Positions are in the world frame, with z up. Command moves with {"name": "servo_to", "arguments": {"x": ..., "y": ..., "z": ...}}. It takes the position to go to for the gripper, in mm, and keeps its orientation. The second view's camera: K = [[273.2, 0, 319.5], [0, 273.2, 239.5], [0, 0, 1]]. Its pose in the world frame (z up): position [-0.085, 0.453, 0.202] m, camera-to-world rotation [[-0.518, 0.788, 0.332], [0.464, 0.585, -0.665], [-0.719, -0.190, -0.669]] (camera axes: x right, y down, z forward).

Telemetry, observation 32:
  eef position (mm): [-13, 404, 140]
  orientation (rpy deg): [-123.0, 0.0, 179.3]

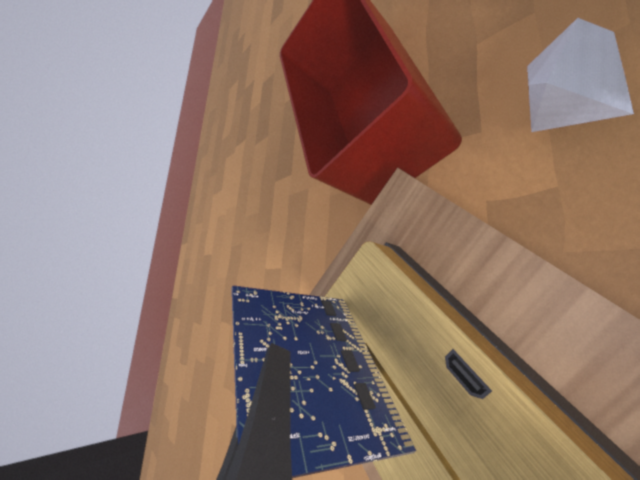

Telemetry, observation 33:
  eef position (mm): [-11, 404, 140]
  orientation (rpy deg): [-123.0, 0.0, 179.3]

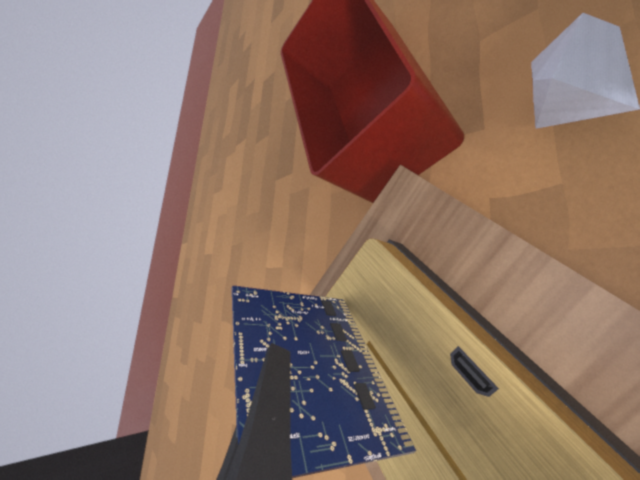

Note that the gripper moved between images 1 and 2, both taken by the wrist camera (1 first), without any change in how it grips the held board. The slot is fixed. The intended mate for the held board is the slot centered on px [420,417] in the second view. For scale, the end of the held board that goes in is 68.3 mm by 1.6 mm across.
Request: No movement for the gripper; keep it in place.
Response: {"name": "servo_to", "arguments": {"x": -11, "y": 404, "z": 140}}
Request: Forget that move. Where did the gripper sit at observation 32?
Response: [-13, 404, 140]
